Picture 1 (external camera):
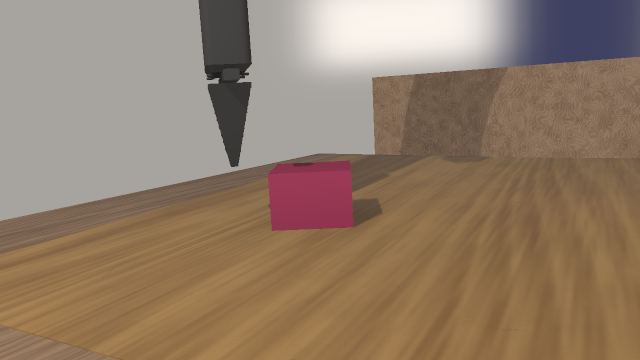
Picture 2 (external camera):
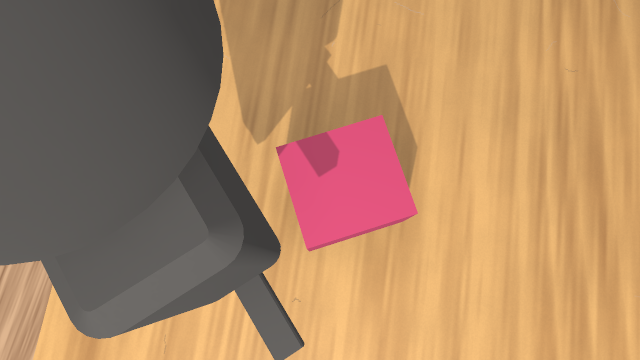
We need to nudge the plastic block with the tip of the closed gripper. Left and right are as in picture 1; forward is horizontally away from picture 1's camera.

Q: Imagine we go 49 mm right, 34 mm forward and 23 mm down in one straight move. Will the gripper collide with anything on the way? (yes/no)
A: yes
